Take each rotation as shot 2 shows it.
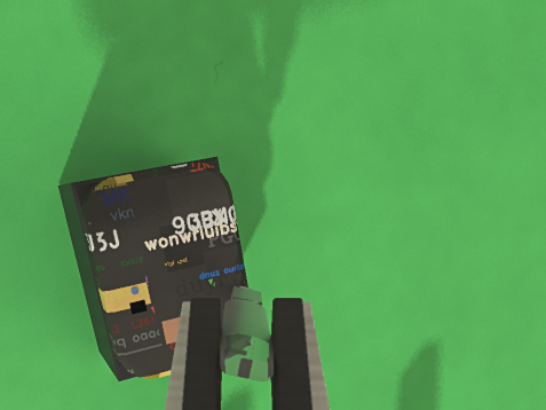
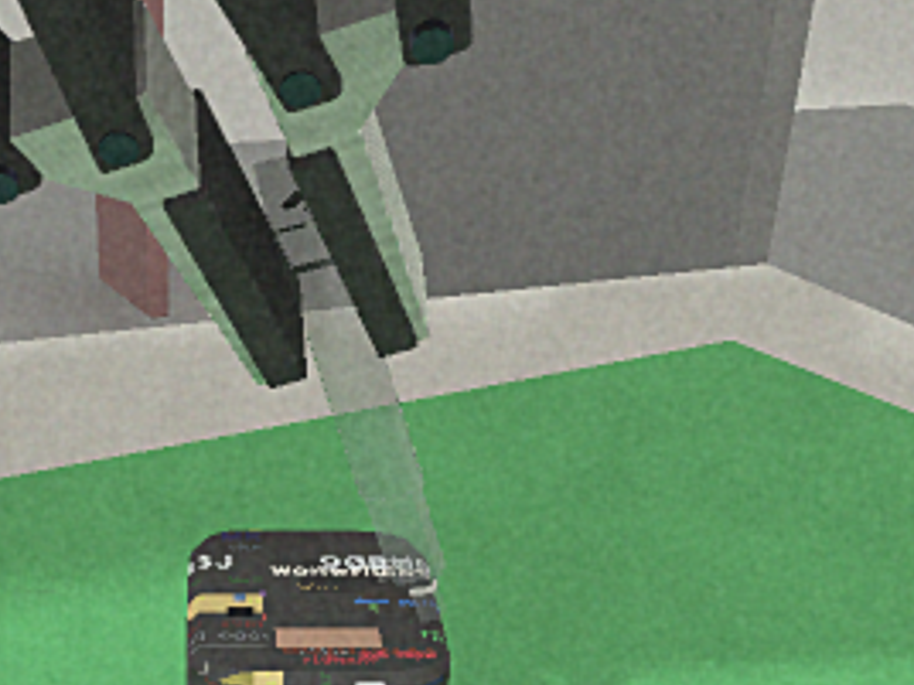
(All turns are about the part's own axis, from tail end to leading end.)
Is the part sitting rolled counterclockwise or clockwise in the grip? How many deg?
12 degrees clockwise

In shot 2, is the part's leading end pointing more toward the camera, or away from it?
away
